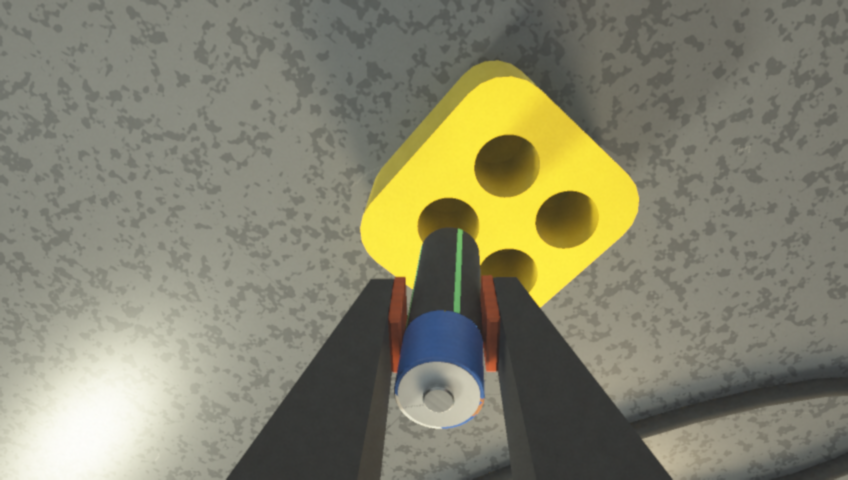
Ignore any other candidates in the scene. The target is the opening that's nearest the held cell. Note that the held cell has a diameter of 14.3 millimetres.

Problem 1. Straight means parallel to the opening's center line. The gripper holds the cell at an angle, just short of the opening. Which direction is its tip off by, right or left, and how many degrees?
Right, 3 degrees

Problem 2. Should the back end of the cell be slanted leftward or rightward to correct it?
It should be slanted rightward.

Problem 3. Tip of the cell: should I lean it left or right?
Left.
